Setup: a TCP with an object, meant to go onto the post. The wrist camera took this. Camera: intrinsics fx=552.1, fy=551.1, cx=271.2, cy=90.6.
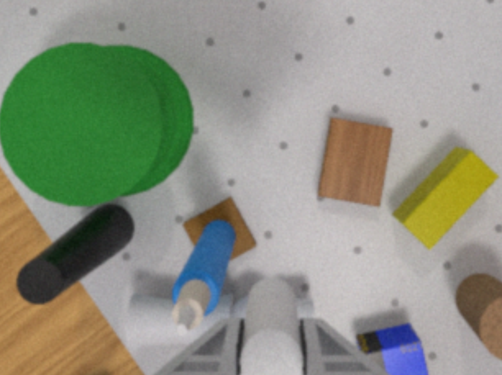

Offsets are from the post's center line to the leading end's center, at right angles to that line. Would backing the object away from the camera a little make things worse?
No

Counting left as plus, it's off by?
-21.8 mm

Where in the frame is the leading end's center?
(271, 301)

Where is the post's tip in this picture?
(181, 329)

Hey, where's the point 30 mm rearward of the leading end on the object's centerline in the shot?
(271, 354)

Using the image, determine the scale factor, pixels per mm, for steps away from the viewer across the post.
3.8

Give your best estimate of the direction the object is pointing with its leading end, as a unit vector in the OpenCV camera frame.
[0.00, 0.01, 1.00]

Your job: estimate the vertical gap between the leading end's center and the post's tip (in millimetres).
1.2 mm

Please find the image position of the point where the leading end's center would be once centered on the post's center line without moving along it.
(180, 331)

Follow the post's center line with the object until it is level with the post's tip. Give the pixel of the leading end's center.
(271, 299)
